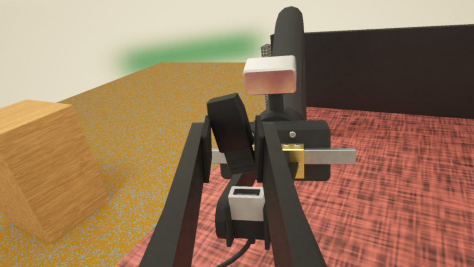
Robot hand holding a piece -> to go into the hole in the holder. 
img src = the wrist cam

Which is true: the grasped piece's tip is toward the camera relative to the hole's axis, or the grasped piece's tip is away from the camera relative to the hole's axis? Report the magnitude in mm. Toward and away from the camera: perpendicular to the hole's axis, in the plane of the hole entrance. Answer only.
Toward, 1 mm
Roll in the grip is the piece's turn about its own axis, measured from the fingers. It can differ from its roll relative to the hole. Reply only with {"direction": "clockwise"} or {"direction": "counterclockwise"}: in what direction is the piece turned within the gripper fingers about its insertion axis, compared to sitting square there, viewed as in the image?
{"direction": "clockwise"}
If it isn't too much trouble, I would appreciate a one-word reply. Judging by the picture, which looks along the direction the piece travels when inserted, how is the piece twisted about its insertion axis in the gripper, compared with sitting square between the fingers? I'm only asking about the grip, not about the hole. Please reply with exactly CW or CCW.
CW
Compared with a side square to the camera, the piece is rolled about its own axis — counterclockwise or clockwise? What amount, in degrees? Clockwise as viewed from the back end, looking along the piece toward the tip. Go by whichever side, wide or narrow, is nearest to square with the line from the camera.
Clockwise, 17 degrees
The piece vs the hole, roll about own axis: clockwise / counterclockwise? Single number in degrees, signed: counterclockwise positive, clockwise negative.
1
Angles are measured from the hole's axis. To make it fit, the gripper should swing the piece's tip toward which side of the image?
Left
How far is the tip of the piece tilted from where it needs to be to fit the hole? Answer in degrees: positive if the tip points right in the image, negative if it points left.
+10°
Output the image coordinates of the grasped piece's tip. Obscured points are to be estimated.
x=244, y=170
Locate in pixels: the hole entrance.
x=246, y=192
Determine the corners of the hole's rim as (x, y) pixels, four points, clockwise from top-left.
x=234, y=188, x=260, y=189, x=259, y=195, x=232, y=194
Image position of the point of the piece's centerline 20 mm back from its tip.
x=232, y=129
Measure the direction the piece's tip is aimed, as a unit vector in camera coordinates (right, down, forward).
[0.28, 0.90, 0.35]
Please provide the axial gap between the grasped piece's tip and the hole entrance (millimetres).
12 mm
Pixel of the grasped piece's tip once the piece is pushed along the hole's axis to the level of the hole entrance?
x=247, y=193
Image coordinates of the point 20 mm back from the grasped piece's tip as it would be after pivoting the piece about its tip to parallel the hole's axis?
x=239, y=129
